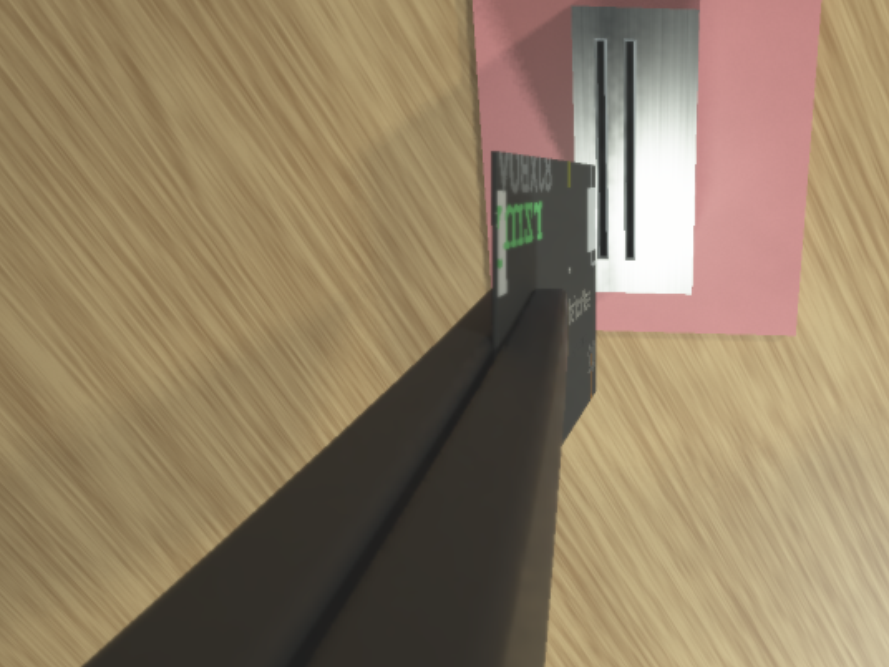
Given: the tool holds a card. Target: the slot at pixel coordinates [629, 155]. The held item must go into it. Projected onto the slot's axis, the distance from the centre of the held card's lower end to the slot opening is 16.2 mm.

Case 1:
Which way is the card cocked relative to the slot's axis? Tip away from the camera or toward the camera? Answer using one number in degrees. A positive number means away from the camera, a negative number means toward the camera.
17
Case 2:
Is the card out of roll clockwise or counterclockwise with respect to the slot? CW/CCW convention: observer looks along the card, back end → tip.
Counterclockwise
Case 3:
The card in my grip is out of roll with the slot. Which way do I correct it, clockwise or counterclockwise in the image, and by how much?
Clockwise, by 2°.
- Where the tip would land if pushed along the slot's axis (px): [602, 252]
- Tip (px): [594, 278]
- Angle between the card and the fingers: 18 degrees
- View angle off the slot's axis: 17 degrees
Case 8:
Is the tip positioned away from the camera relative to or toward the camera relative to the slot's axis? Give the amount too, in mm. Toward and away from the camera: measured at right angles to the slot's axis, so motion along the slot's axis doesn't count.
Away, 27 mm
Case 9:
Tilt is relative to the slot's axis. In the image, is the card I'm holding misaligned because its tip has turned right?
Yes
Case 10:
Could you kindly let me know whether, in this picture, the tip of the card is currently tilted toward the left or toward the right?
The tip is tilted toward the right.
